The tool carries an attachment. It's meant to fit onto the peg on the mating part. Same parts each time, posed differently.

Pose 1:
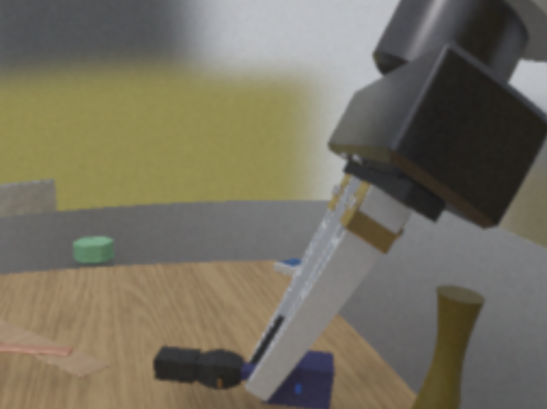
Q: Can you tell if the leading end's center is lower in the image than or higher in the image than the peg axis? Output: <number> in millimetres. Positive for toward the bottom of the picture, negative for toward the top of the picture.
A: 1.9

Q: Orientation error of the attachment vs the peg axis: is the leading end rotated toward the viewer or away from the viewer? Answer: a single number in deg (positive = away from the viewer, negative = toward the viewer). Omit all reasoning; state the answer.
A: 3

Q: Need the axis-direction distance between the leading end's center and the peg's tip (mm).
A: 40.7 mm

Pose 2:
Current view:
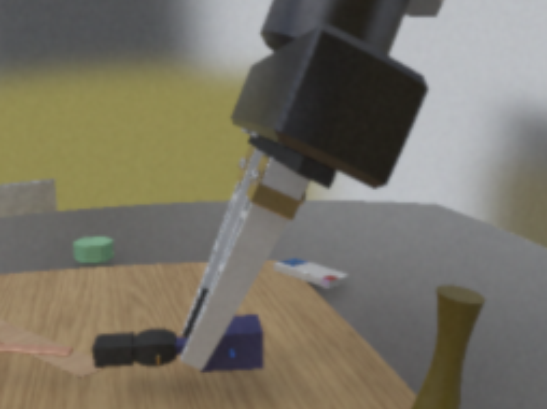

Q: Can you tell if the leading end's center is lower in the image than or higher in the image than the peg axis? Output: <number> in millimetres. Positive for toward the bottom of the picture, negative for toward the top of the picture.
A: -1.1

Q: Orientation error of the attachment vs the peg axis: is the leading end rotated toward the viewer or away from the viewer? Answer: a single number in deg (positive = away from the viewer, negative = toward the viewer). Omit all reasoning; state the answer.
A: -5

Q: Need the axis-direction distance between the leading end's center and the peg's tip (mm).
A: 11.2 mm

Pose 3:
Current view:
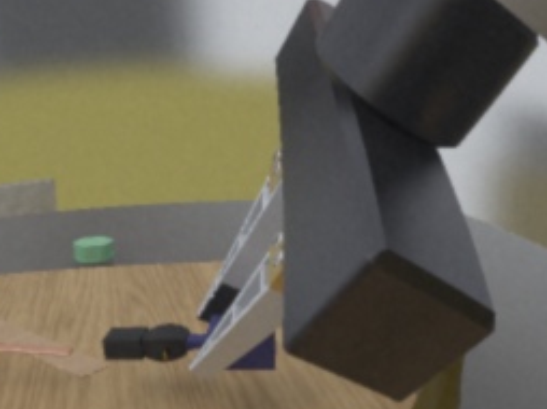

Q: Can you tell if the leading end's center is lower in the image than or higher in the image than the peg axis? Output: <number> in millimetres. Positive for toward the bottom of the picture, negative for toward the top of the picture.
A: -4.6

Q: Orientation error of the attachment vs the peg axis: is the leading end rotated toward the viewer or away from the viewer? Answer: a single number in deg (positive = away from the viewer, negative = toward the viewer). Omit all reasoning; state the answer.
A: 3

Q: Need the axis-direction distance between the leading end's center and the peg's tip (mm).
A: 16.7 mm

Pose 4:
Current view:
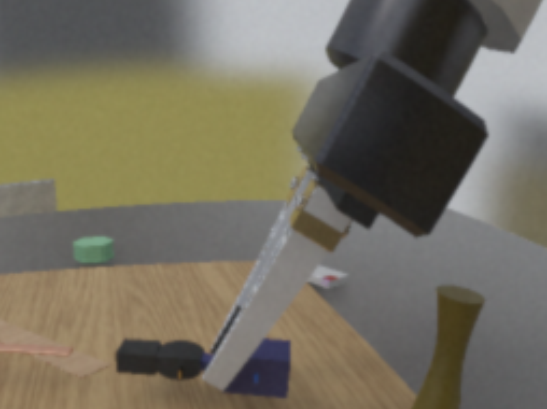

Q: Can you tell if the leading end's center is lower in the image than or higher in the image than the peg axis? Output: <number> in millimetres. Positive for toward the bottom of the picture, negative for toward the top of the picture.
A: 0.0

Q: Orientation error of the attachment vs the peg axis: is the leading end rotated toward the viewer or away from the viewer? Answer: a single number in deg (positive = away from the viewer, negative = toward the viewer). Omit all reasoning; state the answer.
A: 0

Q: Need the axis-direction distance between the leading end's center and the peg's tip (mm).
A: 23.0 mm

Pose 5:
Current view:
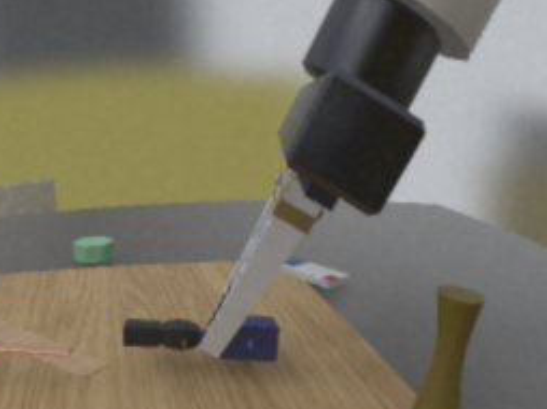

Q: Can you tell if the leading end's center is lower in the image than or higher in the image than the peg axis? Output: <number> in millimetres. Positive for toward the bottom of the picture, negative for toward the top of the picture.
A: -10.7

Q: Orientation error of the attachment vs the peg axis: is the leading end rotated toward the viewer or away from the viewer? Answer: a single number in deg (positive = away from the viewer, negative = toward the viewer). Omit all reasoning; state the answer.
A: -9

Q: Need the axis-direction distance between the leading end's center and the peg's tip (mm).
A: 17.7 mm

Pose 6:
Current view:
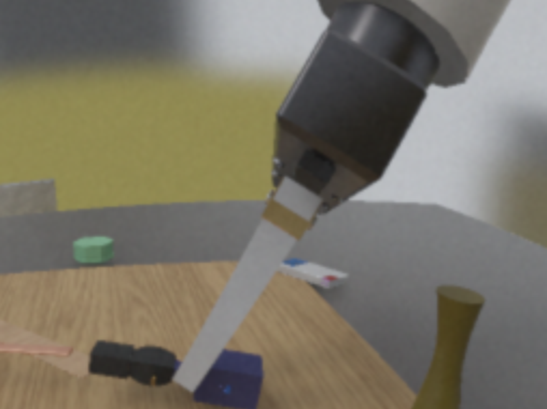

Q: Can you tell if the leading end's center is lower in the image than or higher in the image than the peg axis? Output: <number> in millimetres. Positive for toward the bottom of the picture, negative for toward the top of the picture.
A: 1.3

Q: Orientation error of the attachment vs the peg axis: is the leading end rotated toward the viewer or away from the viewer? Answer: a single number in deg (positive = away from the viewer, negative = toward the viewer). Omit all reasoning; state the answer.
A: -7

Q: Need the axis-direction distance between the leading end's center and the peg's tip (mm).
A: 11.5 mm
